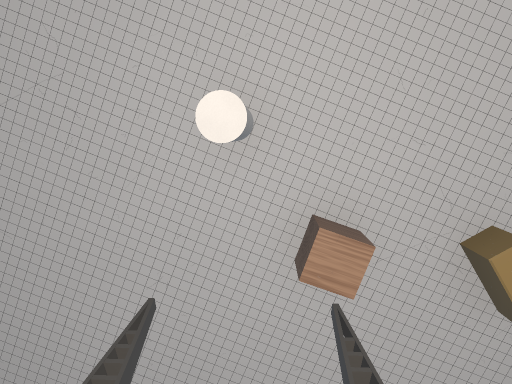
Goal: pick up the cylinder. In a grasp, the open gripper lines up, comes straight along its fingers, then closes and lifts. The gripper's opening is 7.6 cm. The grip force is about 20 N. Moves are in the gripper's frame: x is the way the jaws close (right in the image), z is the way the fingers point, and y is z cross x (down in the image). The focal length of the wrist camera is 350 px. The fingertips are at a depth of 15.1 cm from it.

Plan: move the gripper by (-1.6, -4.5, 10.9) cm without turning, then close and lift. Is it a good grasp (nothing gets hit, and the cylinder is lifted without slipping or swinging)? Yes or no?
Yes

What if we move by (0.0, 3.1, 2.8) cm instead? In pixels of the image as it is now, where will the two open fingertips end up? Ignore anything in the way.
(178, 305) and (317, 309)

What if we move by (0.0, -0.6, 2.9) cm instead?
(170, 250) and (323, 254)
